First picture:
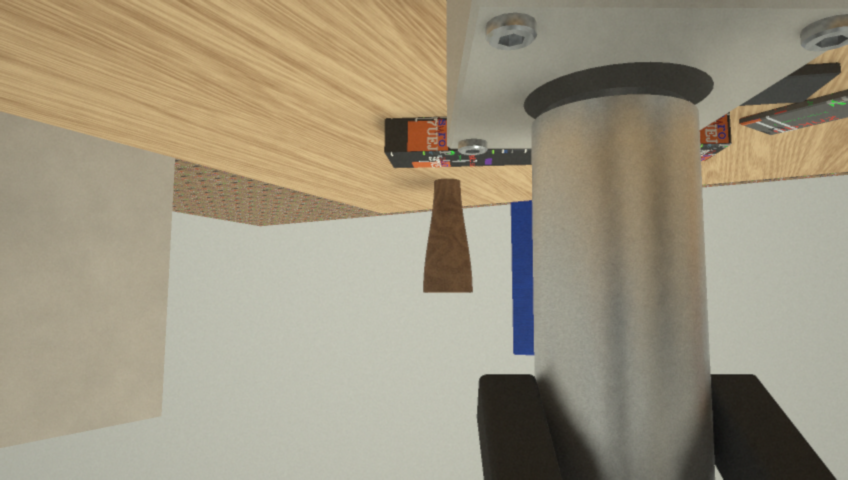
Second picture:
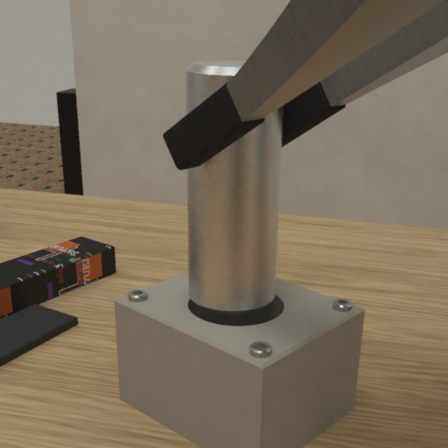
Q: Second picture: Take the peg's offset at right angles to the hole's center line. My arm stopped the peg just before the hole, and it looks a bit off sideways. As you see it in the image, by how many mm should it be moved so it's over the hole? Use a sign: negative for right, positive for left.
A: -1.5 mm
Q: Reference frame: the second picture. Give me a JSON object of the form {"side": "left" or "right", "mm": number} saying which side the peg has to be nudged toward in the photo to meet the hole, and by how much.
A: {"side": "right", "mm": 1.5}
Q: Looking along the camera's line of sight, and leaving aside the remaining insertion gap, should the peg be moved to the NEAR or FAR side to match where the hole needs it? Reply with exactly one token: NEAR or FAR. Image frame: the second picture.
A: NEAR
